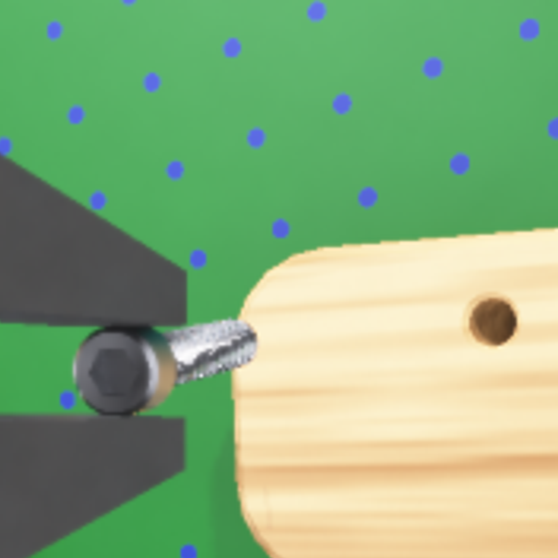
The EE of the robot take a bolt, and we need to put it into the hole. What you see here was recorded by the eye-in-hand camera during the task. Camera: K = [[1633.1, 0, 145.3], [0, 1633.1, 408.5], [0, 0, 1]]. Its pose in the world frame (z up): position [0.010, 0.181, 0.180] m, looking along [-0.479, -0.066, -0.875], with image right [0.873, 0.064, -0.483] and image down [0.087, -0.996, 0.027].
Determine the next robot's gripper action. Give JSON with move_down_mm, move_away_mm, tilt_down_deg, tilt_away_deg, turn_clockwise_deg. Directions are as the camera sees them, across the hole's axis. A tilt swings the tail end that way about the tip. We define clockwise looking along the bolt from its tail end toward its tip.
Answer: {"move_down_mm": -2.8, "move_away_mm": -7.1, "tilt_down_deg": -5, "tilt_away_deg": 7, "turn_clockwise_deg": 0}
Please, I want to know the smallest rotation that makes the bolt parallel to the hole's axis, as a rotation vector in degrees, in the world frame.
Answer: [-5, -7, 0]
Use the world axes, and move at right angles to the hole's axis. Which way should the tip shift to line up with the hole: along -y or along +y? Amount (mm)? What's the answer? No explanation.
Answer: +y, 3.0 mm
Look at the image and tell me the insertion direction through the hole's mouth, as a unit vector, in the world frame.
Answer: [0.00, 0.00, -1.00]
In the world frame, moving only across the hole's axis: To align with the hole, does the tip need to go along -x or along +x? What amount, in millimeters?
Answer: +x, 7.0 mm
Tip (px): (236, 343)
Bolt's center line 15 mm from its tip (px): (167, 359)
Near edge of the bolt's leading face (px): (258, 343)
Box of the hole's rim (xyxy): [467, 298, 515, 346]
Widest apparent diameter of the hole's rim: 49 px
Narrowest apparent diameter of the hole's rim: 47 px
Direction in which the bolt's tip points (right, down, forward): [0.38, -0.12, 0.92]
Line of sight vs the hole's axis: 17.0 deg
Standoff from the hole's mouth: 45.2 mm
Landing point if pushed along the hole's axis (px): (423, 346)
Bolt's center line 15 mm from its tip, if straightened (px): (146, 341)
